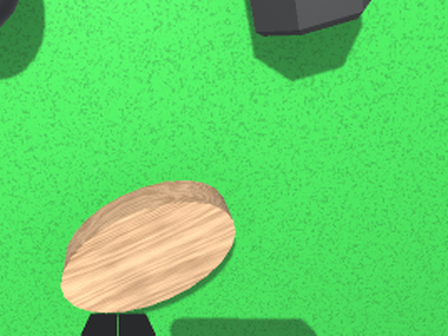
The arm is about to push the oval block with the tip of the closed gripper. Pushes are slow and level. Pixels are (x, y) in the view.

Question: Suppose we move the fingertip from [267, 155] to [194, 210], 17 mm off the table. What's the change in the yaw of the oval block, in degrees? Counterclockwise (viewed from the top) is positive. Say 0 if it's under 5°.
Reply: 0
